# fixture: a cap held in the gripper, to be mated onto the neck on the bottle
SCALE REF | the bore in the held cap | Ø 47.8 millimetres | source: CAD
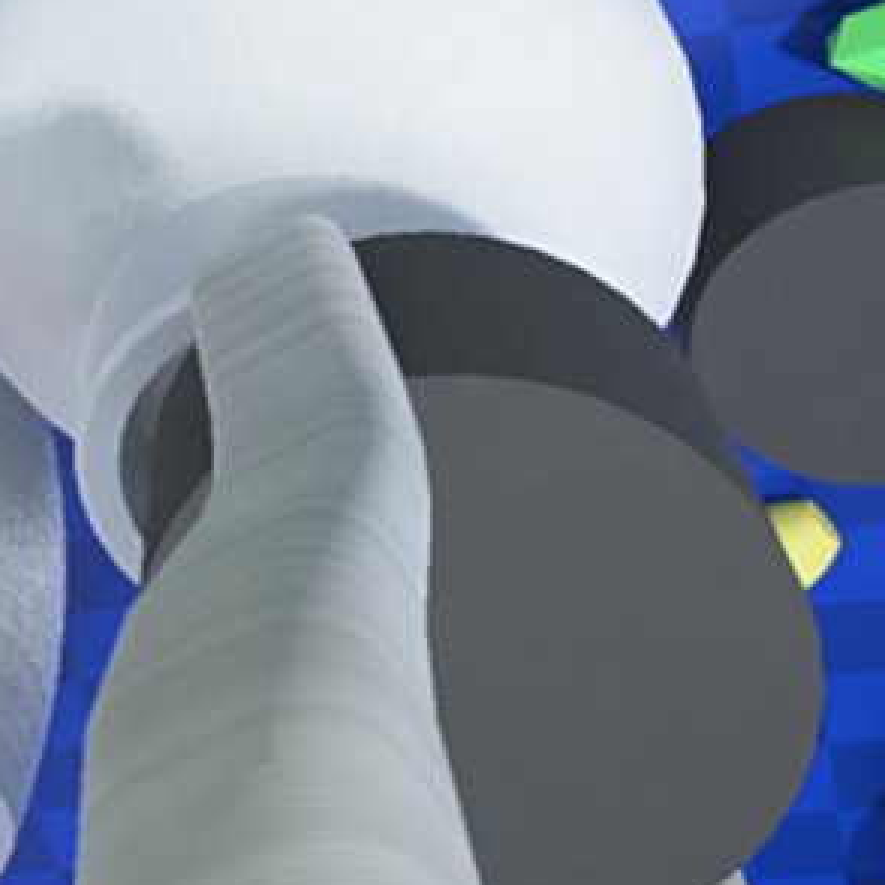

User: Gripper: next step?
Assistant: Swing the cap's back end 9 deg away from the camera, pivoting on its leading end. Shift the cap 10 mm left and 3 mm away from the camera. Then push it straight on.
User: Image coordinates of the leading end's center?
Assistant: (433, 490)
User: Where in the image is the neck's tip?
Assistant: (324, 476)
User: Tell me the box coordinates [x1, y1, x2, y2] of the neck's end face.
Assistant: [85, 276, 573, 658]
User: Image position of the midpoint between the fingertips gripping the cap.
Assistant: (442, 523)
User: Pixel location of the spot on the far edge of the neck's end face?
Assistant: (350, 659)
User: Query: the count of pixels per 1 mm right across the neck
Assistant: 10.8
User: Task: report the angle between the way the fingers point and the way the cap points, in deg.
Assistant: 9
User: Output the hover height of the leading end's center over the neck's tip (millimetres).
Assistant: 6
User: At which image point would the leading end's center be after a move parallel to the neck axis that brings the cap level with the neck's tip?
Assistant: (425, 444)
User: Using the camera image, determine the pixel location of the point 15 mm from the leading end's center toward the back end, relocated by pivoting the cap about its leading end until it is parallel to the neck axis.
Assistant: (456, 626)
